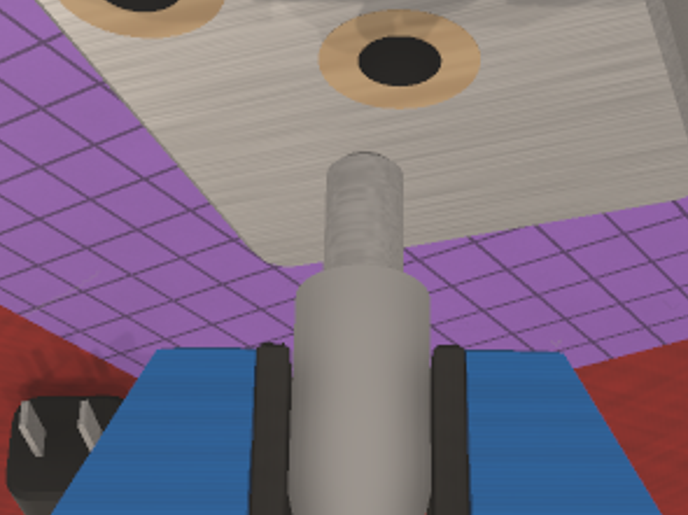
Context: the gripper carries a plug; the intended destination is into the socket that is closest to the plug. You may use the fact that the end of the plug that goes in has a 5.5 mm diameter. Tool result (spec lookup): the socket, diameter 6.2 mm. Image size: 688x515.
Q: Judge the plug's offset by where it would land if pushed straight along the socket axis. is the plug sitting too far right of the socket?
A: no
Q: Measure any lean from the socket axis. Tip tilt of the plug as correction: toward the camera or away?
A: As correction, the tip should be tilted 2° toward the camera.
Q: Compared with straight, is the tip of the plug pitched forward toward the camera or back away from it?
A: The tip is pitched back away from the camera.
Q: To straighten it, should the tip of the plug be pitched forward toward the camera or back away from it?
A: The tip should be pitched forward toward the camera.
